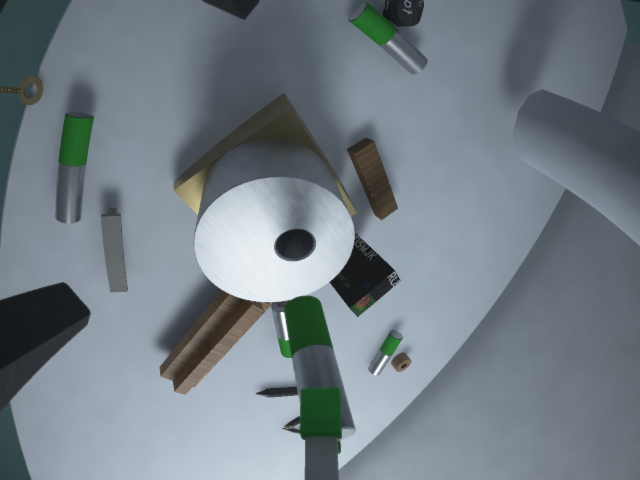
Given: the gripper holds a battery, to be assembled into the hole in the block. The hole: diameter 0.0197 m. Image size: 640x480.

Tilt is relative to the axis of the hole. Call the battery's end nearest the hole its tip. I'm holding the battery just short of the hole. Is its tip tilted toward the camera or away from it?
Away from the camera.
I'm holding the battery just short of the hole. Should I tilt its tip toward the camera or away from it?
Toward the camera.
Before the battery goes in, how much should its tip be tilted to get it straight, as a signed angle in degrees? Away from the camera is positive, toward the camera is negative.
-2°
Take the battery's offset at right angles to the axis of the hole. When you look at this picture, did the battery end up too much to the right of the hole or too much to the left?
left
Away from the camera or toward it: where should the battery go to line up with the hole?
Toward it
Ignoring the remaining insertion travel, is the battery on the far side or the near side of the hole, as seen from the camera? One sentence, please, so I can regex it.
It is on the far side.
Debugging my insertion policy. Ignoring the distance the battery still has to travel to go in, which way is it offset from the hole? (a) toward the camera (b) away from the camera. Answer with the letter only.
b
